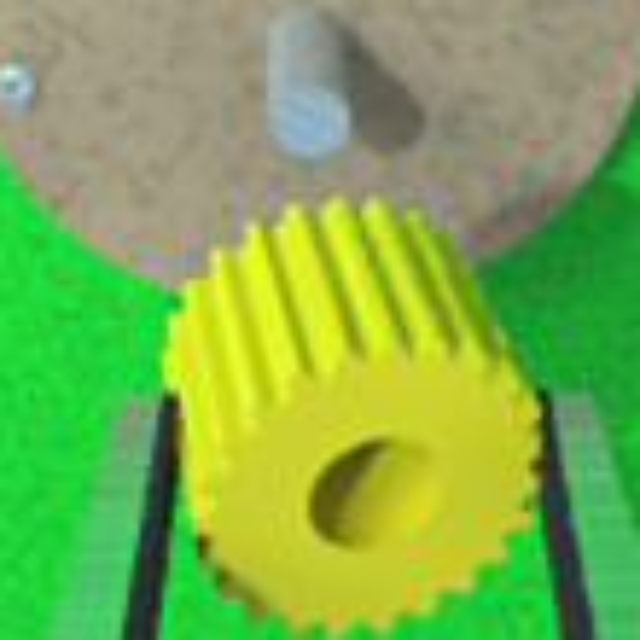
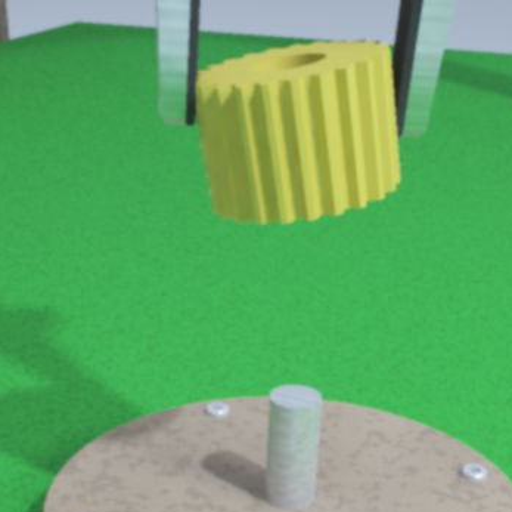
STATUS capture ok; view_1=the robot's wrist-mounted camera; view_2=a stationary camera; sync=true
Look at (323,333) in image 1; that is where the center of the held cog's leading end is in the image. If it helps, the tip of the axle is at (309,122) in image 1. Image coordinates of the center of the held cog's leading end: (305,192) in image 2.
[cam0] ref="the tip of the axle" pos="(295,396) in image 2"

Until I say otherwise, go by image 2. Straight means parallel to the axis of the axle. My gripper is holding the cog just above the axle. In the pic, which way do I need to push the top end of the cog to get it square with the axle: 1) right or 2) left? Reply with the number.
1
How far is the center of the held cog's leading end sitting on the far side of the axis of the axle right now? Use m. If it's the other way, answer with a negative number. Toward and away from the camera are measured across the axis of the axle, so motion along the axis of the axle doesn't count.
0.0002
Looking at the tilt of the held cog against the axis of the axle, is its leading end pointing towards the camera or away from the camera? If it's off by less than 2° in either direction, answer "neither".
neither
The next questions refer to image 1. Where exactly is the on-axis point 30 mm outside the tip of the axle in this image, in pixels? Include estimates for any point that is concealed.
(315,264)
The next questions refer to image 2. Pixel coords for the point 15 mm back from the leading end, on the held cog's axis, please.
(294,107)
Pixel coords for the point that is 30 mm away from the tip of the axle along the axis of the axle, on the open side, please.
(304,253)
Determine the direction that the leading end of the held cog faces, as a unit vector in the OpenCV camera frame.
[0.16, 0.83, 0.54]
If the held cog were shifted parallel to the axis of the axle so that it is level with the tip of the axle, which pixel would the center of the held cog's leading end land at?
(292,395)
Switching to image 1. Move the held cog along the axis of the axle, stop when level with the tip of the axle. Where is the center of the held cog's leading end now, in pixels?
(314,123)
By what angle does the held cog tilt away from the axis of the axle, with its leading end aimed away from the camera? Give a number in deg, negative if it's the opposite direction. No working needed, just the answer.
-1
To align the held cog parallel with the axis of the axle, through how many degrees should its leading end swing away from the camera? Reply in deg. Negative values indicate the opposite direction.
1
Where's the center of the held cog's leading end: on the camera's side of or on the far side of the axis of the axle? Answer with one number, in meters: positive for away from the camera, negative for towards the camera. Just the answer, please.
0.0003
